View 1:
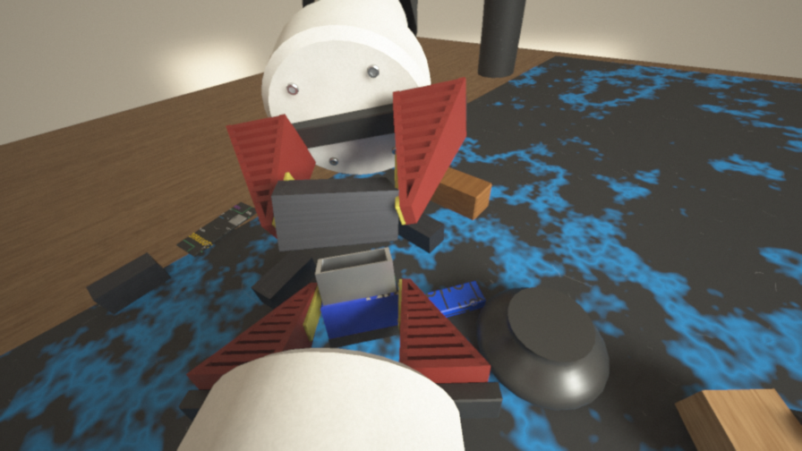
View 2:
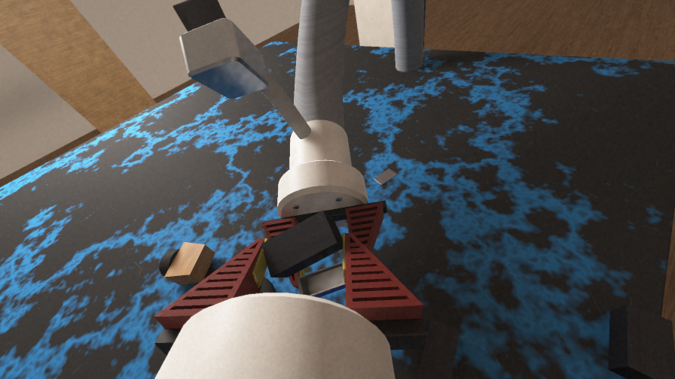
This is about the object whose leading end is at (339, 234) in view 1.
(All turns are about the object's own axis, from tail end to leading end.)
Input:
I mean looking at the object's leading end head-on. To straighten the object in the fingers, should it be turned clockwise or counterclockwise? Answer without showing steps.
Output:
Counterclockwise
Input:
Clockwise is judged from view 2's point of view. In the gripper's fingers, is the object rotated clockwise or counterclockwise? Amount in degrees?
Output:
Counterclockwise, 22 degrees
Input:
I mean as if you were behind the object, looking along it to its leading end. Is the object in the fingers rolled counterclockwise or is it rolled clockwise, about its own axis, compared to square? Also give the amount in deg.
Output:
Counterclockwise, 22 degrees
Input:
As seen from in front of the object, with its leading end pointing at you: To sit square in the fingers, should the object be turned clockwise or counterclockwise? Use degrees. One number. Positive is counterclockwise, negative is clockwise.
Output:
22
